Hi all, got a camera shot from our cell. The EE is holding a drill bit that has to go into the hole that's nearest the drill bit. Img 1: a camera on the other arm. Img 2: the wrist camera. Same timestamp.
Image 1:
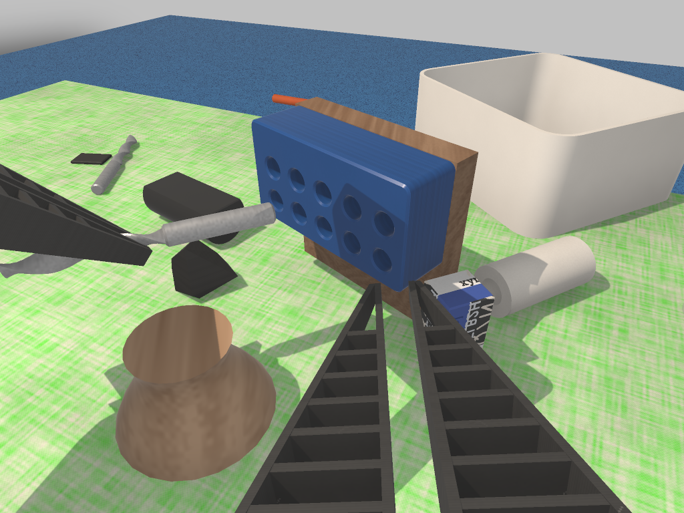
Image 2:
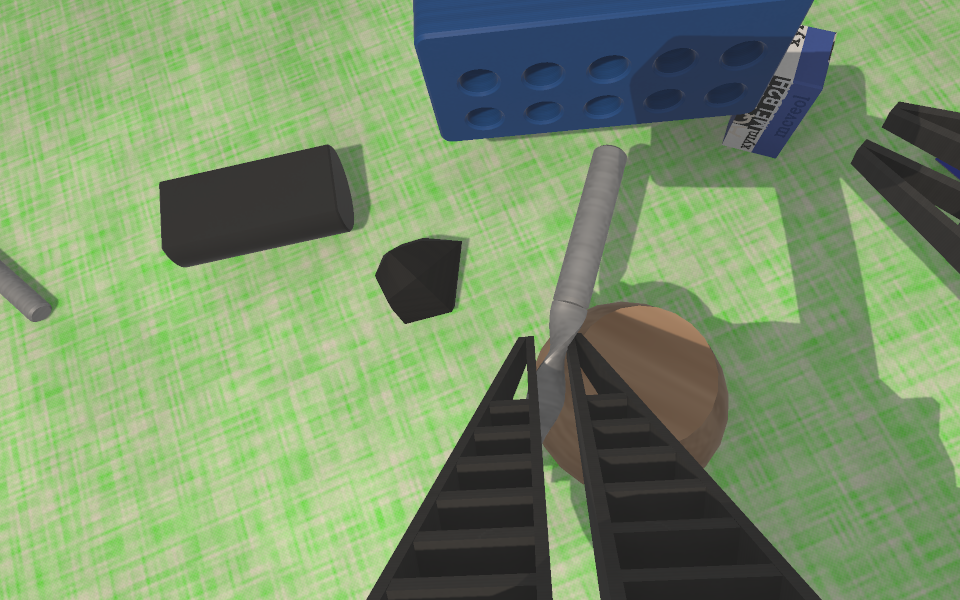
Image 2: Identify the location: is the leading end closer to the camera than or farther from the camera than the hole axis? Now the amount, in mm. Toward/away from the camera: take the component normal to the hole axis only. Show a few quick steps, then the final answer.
Image 2: leading end at [610, 152], hole at [608, 70]
Image 1: leading end at [273, 212], hole at [322, 193]
Let g be the gap along the axis, d the offset away from image 2's camera, and s the offset to the right in image 2
s ≈ -1.9 mm
In image 2 it looks 18.2 mm out along the axis: 0.82 g + 0.58 d = 18.2
In image 1 it looks -1.3 mm across the axis (down is positive): 0.89 d + 0.46 s = -1.3
Solving: g = 22.5 mm, d = -0.5 mm
Answer: 0.5 mm closer

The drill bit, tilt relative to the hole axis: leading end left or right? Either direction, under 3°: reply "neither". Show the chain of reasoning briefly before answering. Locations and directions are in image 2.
Leading end at [610, 152]
50 mm back along its center line: [557, 353]
If it were straight, that would be at [636, 361]
The difference has a component of 76.4 px left
At about 4.75 px/mm, that's 76.4 / 4.75 = 16.1 mm
Its tail end leans asin(16.1 / 50) = 19° that way, so its leading end points right
Answer: right

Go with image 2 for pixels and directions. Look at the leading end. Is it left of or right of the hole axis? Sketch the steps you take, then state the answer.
Leading end at [610, 152], hole at [608, 70]
Gap along the axis ≈ 22.7 mm
Pushed straight in, it lands at [601, 70]
Its miss has a component of 7.8 px left
Scale that way ≈ 4.2 px/mm
Offset = 7.8 / 4.2 = 1.9 mm
Answer: left
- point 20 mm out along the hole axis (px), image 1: [282, 212]
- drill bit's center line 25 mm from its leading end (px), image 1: [205, 227]
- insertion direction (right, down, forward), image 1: [0.72, -0.41, 0.56]
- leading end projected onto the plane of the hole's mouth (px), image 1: [318, 191]

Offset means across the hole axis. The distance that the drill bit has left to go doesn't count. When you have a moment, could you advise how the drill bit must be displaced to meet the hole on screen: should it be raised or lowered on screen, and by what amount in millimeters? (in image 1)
Lowered, 1.3 mm

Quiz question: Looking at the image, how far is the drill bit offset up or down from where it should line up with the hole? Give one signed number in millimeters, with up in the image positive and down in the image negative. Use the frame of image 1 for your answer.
+1.3 mm
